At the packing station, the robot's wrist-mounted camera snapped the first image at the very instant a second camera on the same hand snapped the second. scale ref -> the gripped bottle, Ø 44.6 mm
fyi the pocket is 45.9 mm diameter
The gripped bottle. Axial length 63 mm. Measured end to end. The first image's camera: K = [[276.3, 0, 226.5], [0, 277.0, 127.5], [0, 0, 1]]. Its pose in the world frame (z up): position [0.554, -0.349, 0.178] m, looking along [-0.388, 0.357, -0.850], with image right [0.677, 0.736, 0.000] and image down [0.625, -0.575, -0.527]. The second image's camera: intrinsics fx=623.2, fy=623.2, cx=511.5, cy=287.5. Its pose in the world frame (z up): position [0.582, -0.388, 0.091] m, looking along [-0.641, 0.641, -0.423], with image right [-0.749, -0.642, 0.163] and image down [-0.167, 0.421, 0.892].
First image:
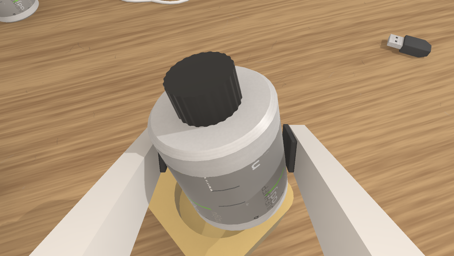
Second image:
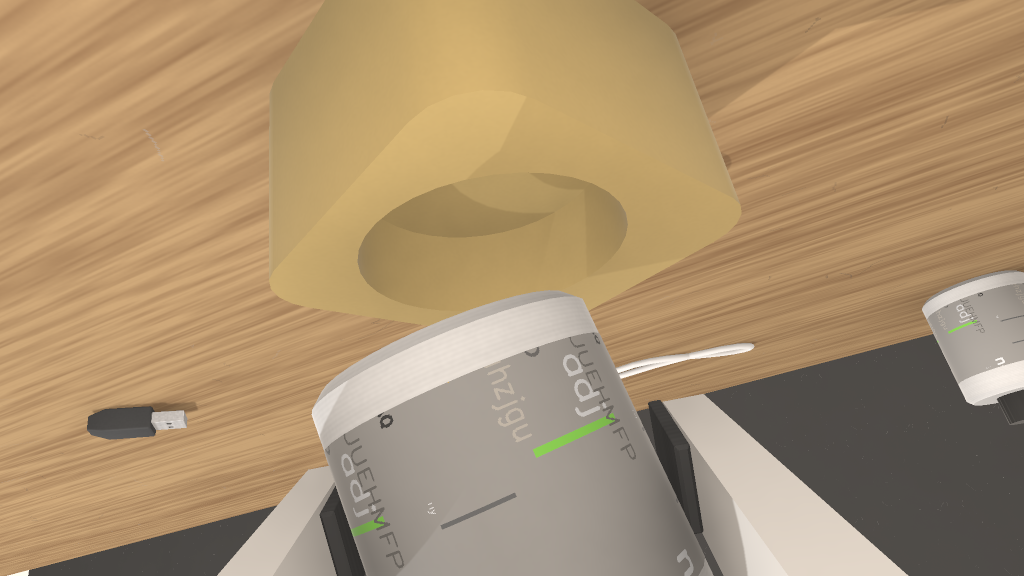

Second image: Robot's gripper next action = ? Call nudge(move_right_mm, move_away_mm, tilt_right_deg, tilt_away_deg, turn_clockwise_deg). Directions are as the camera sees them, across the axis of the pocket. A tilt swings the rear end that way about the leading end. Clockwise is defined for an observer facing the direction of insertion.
nudge(9.8, 1.6, -14, -10, 0)
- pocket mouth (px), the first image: (219, 191)
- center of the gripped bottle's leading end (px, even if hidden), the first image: (238, 184)
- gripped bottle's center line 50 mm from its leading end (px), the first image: (210, 105)
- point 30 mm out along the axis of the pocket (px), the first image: (217, 167)
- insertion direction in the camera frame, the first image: [0.00, 0.53, 0.85]
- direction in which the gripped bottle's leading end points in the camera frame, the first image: [0.22, 0.67, 0.71]
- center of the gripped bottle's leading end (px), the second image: (449, 349)
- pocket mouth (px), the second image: (495, 254)
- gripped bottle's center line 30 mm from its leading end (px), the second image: (525, 536)
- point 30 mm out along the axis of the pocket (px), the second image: (525, 427)
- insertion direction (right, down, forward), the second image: [-0.16, -0.89, 0.42]
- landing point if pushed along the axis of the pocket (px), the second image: (437, 258)
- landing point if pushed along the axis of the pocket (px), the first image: (237, 196)
